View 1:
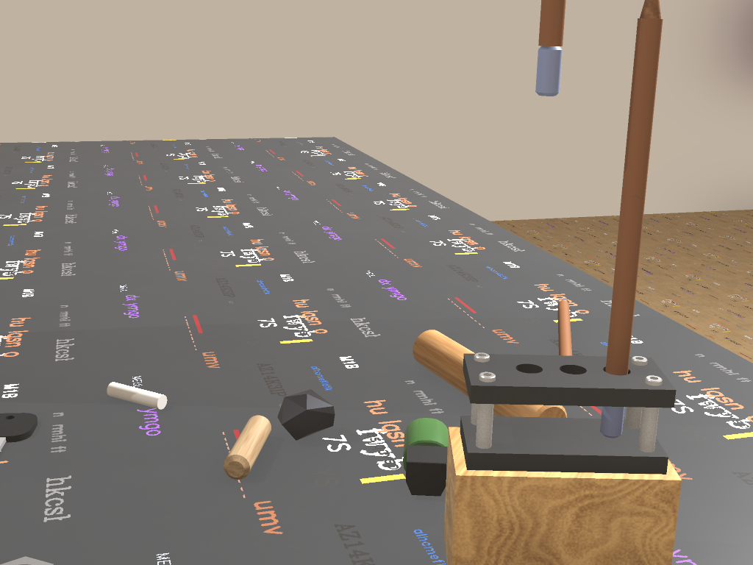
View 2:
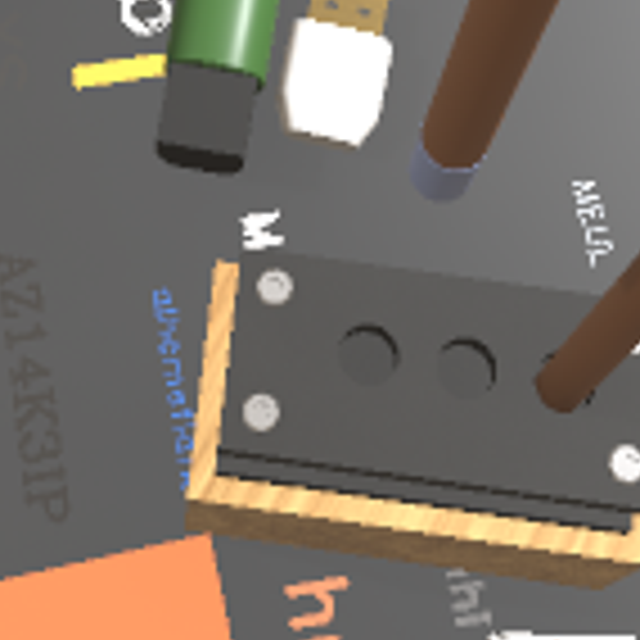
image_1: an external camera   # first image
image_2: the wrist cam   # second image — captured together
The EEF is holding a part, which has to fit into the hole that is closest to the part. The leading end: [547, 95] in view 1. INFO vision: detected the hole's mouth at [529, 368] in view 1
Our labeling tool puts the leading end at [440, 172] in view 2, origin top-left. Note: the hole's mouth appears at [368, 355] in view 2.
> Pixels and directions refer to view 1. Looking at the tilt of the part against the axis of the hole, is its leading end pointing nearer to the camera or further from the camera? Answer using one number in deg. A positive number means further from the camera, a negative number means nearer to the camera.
0
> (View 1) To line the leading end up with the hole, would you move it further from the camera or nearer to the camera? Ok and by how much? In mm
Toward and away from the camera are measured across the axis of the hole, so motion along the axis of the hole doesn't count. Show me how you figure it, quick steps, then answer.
Leading end at [547, 95], hole at [529, 368]
Gap along the axis ≈ 86.6 mm
Pushed straight in, it lands at [528, 364]
Its miss has a component of 4.3 px further from the camera
Scale that way ≈ 1.08 px/mm
Offset = 4.3 / 1.08 = 4.0 mm
Answer: nearer, 4.0 mm
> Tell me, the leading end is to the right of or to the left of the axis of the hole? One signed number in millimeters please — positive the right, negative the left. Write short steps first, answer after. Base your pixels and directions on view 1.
Leading end at [547, 95], hole at [529, 368]
Gap along the axis ≈ 86.6 mm
Pushed straight in, it lands at [528, 364]
Its miss has a component of 0.7 px to the left
Scale that way ≈ 3.12 px/mm
Offset = 0.7 / 3.12 = 0.2 mm
Answer: -0.2
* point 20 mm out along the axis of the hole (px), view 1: [533, 309]
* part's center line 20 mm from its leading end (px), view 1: [551, 27]
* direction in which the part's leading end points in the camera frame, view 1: [-0.02, 0.96, 0.28]
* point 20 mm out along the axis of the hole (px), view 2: [380, 327]
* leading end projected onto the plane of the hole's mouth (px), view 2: [374, 327]
